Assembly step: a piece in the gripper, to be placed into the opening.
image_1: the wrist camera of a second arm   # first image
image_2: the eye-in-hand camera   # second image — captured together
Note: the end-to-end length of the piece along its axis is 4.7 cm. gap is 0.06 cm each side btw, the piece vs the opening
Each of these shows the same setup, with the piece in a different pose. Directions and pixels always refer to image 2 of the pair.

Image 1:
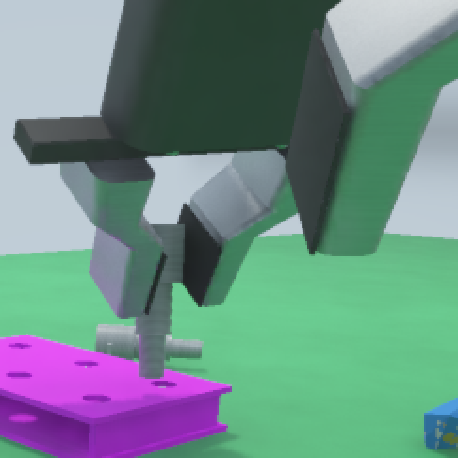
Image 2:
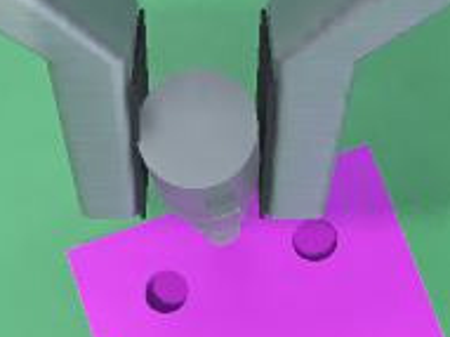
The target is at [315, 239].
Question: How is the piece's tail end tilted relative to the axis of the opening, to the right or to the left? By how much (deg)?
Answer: Left, 0.7°
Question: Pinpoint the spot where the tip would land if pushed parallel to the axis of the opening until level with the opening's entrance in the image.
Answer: [223, 237]
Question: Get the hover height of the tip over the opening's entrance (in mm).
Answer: 5.9 mm

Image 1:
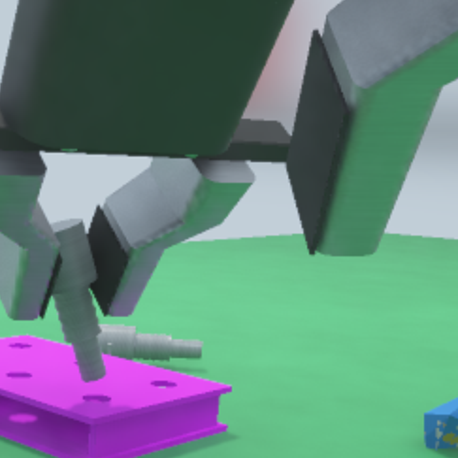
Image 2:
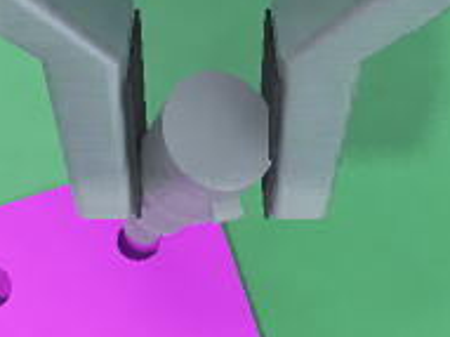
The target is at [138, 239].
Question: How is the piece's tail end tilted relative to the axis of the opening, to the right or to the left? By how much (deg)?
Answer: Right, 17.0°
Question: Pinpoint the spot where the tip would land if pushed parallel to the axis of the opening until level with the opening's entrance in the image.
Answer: [145, 236]
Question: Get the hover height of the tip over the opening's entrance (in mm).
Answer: 7.1 mm

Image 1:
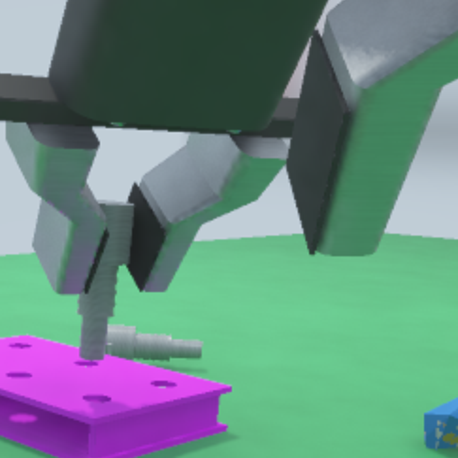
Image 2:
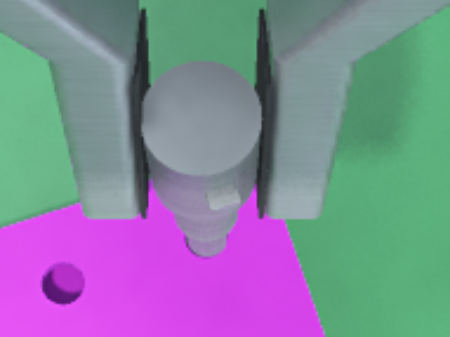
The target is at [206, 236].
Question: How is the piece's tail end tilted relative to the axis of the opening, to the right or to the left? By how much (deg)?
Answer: Left, 1.5°
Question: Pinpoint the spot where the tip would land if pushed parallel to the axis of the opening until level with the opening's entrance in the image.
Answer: [207, 256]
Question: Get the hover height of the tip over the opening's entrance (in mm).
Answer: 12.1 mm

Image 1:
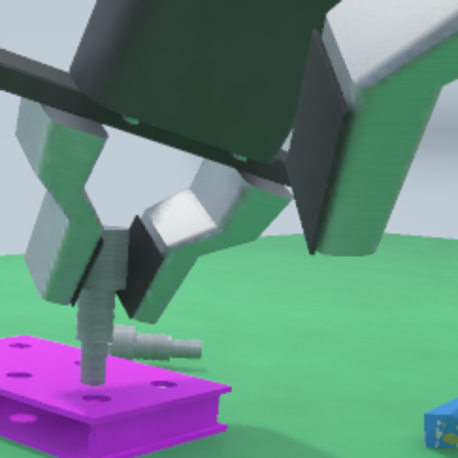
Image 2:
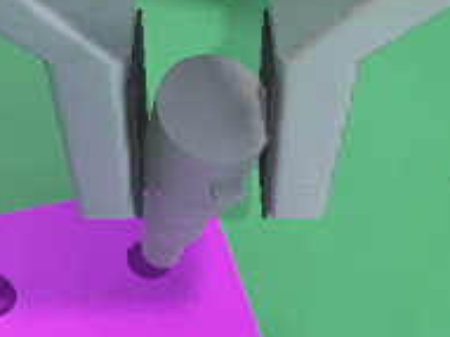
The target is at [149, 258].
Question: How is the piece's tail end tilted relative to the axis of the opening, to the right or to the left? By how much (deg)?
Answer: 0.0°
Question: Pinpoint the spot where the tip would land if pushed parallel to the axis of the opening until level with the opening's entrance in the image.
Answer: [156, 259]
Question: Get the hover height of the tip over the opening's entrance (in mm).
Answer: 5.0 mm

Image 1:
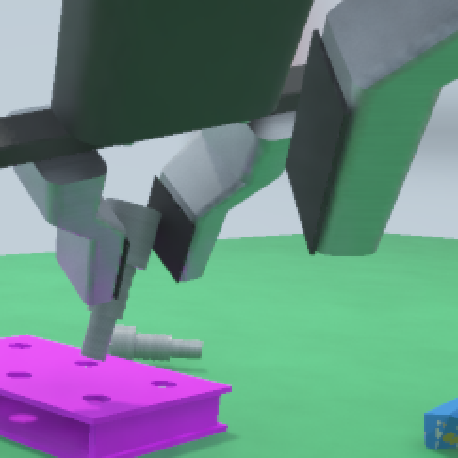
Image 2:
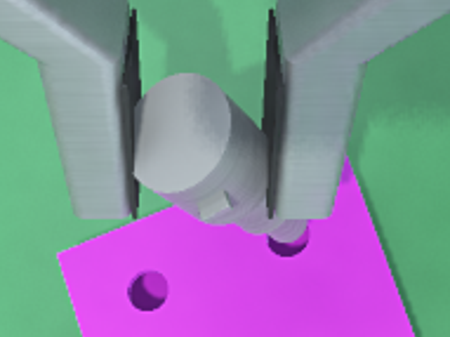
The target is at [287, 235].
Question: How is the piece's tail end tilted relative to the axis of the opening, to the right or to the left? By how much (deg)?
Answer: Left, 14.5°
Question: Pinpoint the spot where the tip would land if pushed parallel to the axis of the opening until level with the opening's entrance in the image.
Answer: [294, 242]
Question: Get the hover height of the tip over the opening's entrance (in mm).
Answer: 12.6 mm
